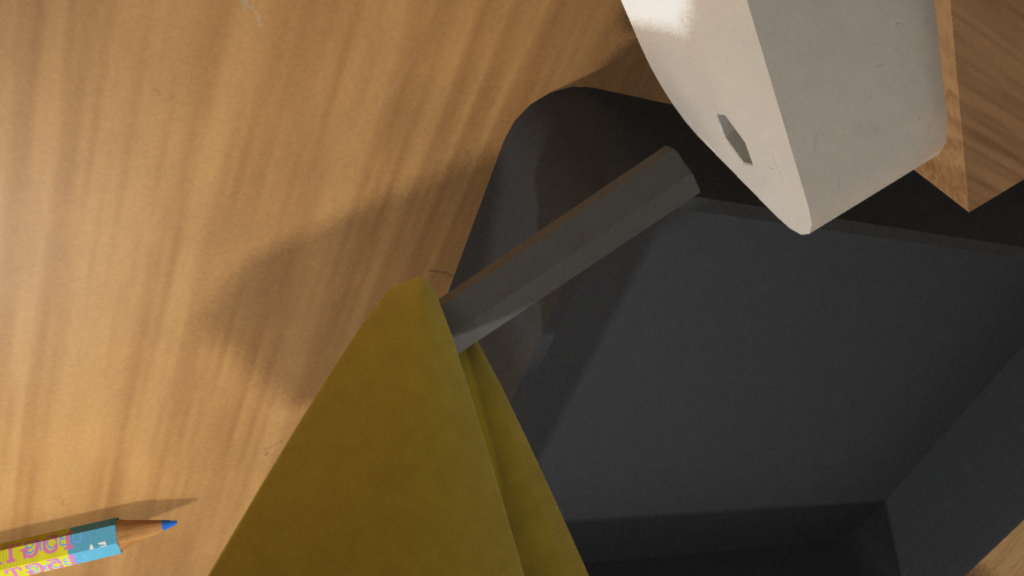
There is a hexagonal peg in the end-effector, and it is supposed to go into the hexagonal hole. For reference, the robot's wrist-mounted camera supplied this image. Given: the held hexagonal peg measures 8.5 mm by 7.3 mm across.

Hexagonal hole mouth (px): (734, 140)
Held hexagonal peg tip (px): (683, 168)
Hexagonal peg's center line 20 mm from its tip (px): (565, 247)
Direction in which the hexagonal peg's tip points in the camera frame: [0.83, -0.56, -0.10]
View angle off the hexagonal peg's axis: 81°
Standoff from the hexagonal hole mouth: 8 mm
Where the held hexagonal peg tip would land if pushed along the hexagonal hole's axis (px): (731, 138)
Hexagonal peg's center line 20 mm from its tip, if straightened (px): (563, 244)
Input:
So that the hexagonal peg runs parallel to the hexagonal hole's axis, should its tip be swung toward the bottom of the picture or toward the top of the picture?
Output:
Down
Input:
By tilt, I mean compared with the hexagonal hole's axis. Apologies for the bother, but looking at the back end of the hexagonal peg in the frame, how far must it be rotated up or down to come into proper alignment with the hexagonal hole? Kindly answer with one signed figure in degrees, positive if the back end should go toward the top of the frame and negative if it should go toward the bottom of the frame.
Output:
+2°
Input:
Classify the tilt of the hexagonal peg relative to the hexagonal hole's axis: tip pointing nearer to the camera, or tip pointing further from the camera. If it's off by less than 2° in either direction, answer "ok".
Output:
ok
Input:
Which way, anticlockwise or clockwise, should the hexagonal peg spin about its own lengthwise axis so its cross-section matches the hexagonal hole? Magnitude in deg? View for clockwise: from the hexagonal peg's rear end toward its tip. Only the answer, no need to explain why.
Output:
3° anticlockwise
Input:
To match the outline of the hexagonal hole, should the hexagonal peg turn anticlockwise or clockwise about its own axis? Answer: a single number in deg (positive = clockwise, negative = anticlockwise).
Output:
-3
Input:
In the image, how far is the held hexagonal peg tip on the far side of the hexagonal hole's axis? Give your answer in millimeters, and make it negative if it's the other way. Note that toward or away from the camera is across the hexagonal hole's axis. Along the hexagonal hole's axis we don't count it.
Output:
+1
